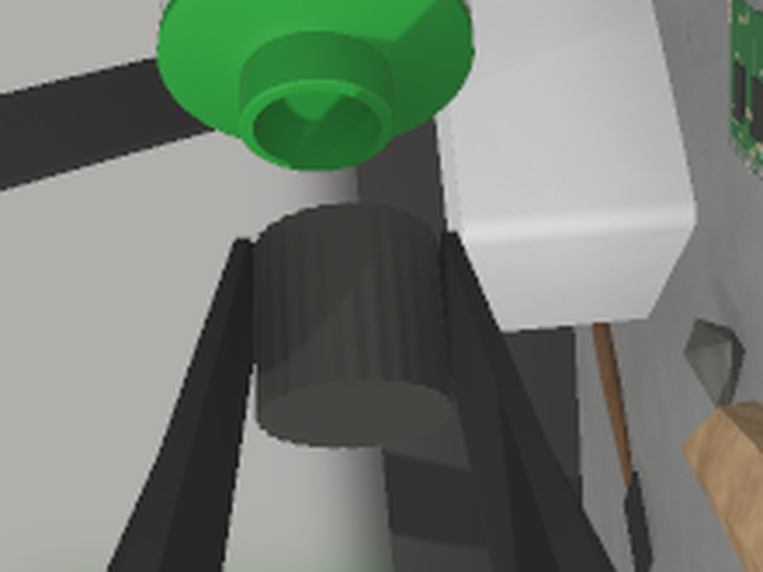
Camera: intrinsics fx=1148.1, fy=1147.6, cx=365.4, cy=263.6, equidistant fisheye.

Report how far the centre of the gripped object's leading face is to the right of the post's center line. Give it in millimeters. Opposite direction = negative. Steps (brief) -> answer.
Leading end at (344, 249), post at (316, 130)
Gap along the axis ≈ 14.7 mm
Pushed straight on, it lands at (342, 172)
Its miss has a component of 24.4 px to the right
Scale that way ≈ 6.18 px/mm
Offset = 24.4 / 6.18 = 3.9 mm
Final answer: 3.9
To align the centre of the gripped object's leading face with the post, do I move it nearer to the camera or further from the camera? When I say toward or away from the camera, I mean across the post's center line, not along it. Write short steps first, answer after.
Leading end at (344, 249), post at (316, 130)
Gap along the axis ≈ 14.7 mm
Pushed straight on, it lands at (342, 172)
Its miss has a component of 43.3 px further from the camera
Scale that way ≈ 3.52 px/mm
Offset = 43.3 / 3.52 = 12.3 mm
Final answer: nearer
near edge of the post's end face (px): (315, 83)
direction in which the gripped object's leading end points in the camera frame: [-0.06, -0.88, 0.46]
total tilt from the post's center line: 2 degrees
